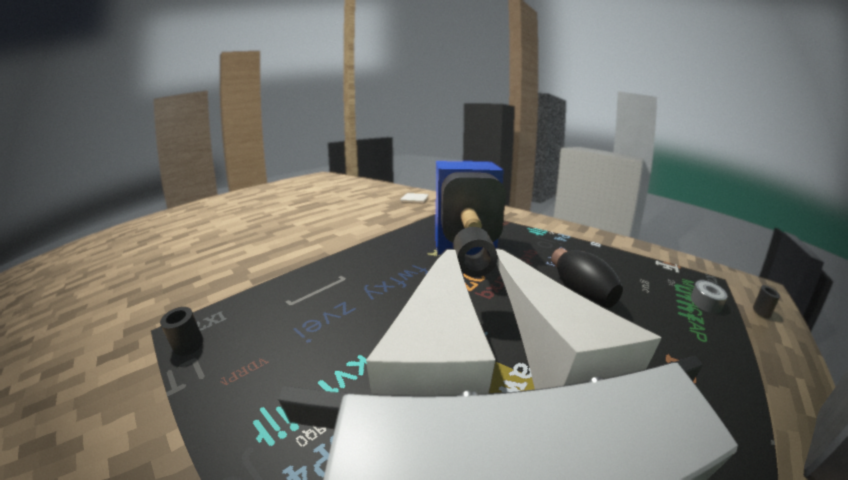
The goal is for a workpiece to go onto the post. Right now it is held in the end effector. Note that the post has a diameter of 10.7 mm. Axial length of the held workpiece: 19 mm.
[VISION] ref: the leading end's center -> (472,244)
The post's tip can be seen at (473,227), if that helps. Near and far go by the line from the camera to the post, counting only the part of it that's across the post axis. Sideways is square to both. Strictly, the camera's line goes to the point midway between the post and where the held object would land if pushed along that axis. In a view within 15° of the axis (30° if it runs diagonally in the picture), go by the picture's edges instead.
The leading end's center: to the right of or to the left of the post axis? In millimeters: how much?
5 mm left

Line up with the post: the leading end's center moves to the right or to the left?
right

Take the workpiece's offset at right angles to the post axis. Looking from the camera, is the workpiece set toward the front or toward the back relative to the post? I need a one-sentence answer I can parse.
It is set toward the back.

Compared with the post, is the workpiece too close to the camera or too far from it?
Too far

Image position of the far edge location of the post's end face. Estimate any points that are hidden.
(475,231)

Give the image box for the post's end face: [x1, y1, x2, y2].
[468, 222, 479, 232]

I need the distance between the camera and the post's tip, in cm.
19.5 cm

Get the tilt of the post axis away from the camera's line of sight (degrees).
22

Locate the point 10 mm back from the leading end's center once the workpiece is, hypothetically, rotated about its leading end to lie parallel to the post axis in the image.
(474,251)

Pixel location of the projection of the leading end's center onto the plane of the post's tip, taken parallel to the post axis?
(467,231)

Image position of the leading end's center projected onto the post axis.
(479,239)
